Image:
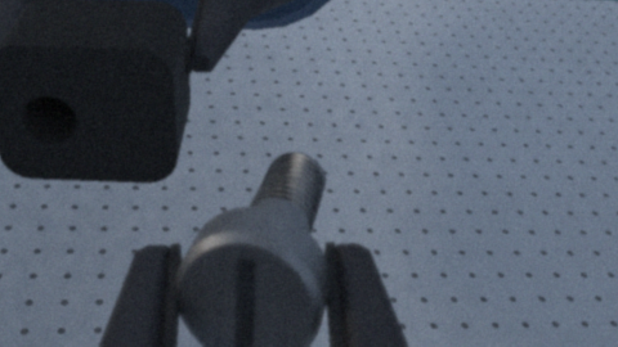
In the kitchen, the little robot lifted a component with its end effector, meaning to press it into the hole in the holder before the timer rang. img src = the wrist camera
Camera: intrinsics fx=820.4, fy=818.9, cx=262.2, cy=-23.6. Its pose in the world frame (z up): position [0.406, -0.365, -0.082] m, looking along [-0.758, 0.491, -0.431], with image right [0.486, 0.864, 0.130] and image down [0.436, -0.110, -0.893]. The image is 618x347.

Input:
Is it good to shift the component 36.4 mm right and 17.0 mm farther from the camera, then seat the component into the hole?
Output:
Not yet. That move goes the wrong way. Tilt the component's tail end 13 degrees right and 9 degrees farther from the camera, pivoting on its leading end. Move the component 36.4 mm left and 17.0 mm farther from the camera. Then guide it straight in.

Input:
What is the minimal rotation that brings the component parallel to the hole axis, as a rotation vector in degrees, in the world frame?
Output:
[5, 9, 12]

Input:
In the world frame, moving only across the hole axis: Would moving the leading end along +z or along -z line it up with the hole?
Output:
-z

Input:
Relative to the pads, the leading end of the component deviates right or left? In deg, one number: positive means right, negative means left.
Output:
14
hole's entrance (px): (49,120)
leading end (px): (296,178)
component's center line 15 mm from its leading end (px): (272,238)
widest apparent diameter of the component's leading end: 59 px
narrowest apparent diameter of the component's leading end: 52 px
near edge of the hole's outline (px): (54,97)
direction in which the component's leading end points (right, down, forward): [0.22, -0.22, 0.95]
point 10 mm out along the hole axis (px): (30,158)
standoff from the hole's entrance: 21.3 mm
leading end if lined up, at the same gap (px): (5,210)
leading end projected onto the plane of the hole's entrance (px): (298,90)
